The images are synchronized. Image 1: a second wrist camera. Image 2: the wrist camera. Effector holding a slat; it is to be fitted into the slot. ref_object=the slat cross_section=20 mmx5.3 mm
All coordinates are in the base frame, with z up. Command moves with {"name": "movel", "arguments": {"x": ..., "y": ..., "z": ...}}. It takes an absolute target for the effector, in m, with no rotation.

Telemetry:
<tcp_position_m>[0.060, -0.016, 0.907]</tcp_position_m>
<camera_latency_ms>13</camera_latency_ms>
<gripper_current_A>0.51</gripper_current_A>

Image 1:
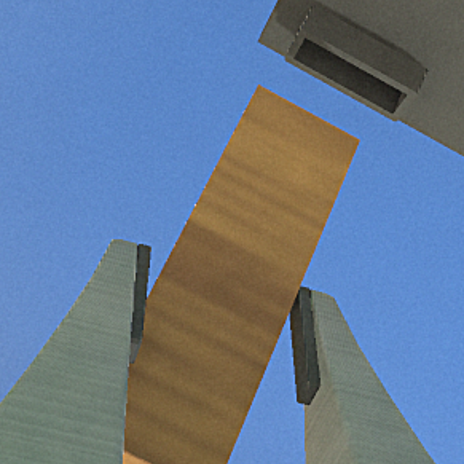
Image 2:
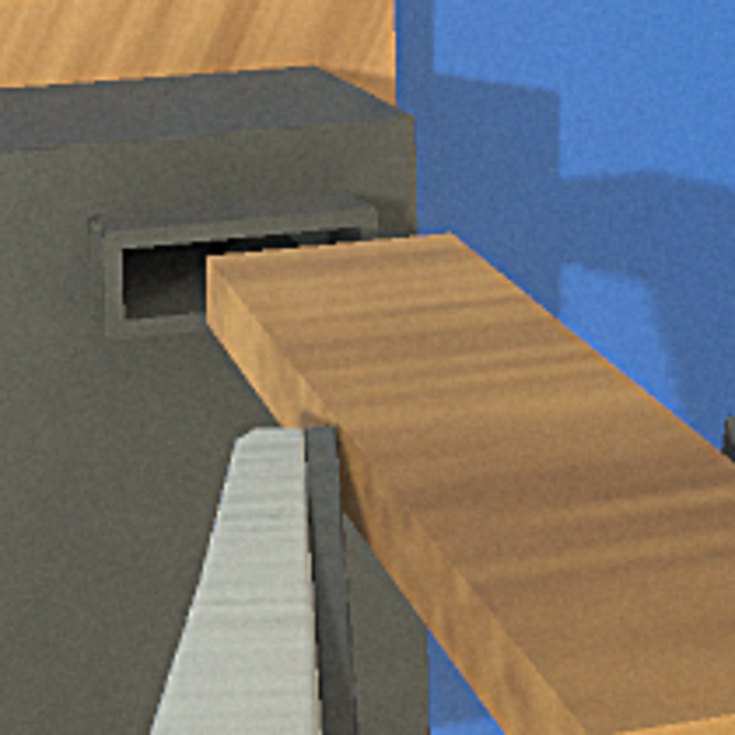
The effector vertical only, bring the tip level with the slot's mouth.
{"name": "movel", "arguments": {"x": 0.060, "y": -0.016, "z": 0.895}}
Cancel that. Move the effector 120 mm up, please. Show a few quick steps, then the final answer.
Now at [0.060, -0.016, 0.907]
Move by [0.000, 0.000, 0.120]
x: 0.060 + 0.000 = 0.060
y: -0.016 + 0.000 = -0.016
z: 0.907 + 0.120 = 1.027
=> {"name": "movel", "arguments": {"x": 0.060, "y": -0.016, "z": 1.027}}
